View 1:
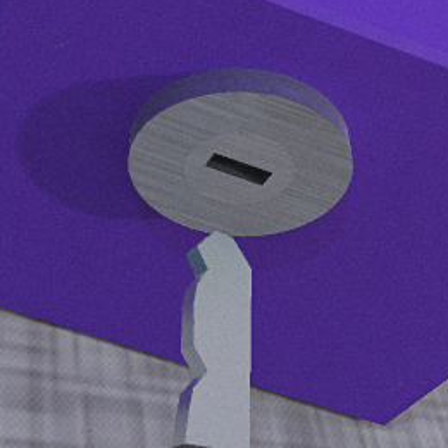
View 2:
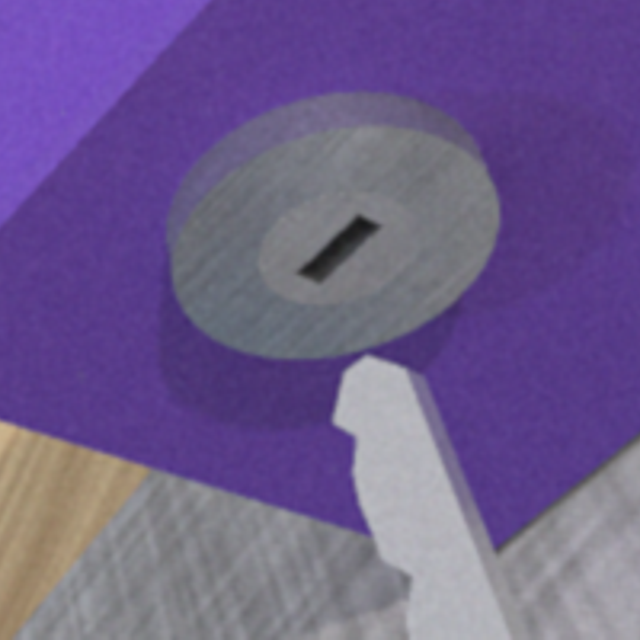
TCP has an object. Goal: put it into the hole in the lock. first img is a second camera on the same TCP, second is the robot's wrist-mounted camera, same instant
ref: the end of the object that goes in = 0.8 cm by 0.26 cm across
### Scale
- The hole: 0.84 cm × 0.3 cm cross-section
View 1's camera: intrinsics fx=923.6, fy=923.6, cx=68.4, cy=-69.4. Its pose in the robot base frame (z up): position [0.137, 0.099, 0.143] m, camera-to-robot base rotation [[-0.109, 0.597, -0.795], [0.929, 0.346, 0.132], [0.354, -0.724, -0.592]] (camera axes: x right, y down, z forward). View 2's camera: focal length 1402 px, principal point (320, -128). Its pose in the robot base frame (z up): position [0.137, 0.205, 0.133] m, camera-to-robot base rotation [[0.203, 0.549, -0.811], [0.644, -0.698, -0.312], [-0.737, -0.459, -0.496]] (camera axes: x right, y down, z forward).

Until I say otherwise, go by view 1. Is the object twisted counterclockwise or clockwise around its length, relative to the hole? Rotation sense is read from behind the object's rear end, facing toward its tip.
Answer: clockwise

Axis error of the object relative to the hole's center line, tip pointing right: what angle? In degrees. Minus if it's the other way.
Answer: 3

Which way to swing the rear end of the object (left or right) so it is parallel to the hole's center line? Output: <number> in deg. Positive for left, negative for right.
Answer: -3

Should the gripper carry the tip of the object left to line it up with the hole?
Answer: no

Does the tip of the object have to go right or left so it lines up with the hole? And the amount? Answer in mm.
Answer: right, 2.8 mm

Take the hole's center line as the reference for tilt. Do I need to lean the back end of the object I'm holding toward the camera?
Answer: Yes.

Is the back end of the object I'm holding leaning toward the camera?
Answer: No.

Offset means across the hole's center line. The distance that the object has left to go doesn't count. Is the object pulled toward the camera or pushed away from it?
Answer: pushed
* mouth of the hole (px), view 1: (238, 169)
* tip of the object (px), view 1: (218, 238)
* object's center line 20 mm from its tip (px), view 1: (211, 410)
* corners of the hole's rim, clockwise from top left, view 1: (214, 152), (273, 172), (262, 185), (204, 165)
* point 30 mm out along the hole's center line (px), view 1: (249, 400)
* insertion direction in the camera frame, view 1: [0.11, -0.60, 0.80]
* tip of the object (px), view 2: (365, 368)
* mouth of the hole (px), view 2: (338, 249)
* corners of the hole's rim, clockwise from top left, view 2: (294, 273), (358, 213), (383, 225), (320, 284)
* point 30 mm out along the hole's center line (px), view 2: (432, 586)
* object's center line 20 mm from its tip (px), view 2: (455, 613)
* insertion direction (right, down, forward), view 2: [-0.20, -0.55, 0.81]
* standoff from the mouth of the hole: 10.0 mm
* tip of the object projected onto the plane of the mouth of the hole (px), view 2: (338, 272)
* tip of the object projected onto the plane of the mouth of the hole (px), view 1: (216, 172)
